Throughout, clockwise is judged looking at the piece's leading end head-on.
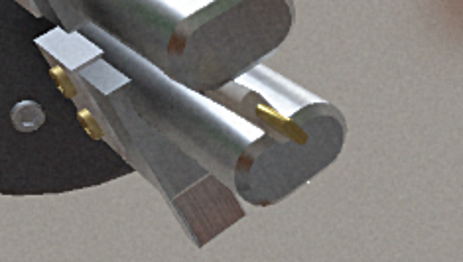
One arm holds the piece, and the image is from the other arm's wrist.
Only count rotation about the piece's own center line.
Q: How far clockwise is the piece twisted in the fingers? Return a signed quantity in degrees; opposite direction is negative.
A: -17
